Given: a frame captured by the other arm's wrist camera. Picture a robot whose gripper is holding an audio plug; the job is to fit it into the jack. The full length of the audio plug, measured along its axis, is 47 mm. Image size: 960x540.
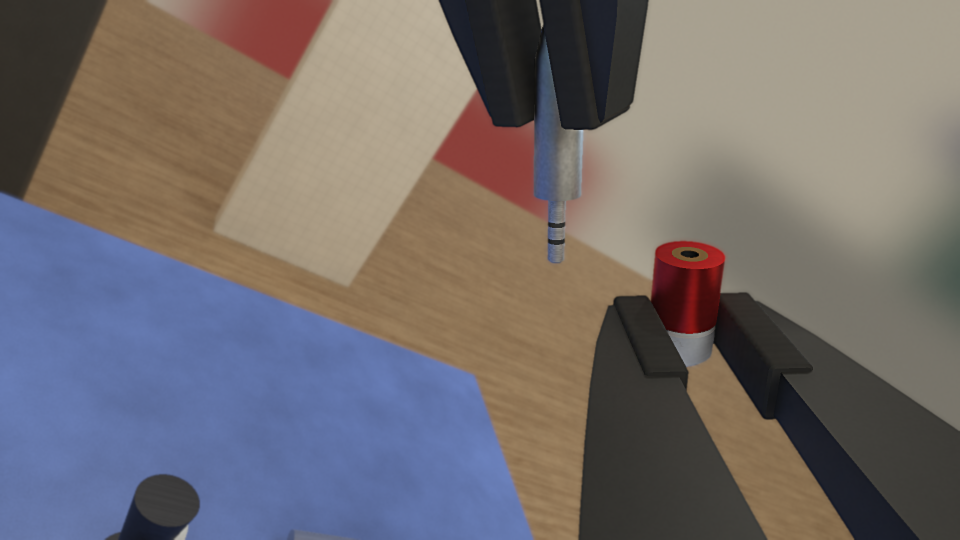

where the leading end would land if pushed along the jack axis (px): x=555, y=262
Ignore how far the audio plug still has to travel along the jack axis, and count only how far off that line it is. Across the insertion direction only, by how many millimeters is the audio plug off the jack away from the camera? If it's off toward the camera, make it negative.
-8.3 mm
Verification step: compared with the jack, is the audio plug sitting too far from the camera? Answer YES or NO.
NO
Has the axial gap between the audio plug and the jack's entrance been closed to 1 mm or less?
yes
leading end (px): x=555, y=261
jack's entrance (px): x=689, y=254
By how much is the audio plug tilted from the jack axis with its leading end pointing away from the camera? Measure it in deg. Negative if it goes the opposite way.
-5
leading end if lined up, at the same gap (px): x=689, y=253
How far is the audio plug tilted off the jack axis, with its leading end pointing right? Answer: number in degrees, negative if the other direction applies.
1
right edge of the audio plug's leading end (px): x=561, y=261
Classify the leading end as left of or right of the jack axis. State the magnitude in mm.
left, 27.0 mm
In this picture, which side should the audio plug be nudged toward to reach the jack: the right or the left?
It should be nudged toward the right.
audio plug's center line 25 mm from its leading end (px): x=558, y=139
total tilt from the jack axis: 5°
